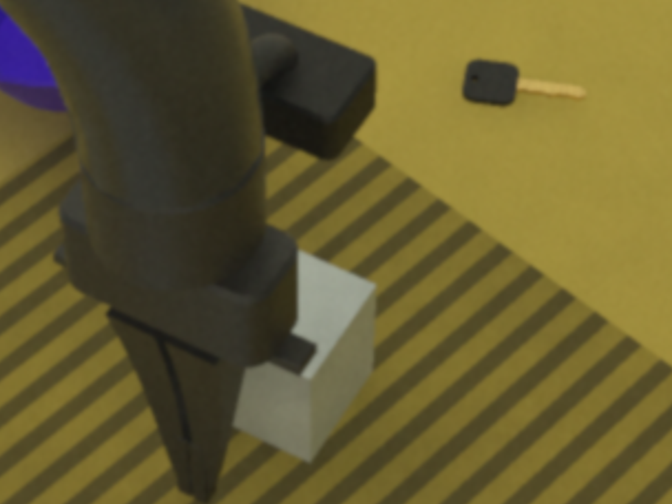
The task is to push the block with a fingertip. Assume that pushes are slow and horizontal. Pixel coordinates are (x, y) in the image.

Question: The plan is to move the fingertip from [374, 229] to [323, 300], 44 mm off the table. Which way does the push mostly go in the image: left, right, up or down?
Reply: down

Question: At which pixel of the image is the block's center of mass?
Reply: [298, 354]

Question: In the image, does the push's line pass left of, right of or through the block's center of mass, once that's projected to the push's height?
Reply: Through it

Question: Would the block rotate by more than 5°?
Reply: No
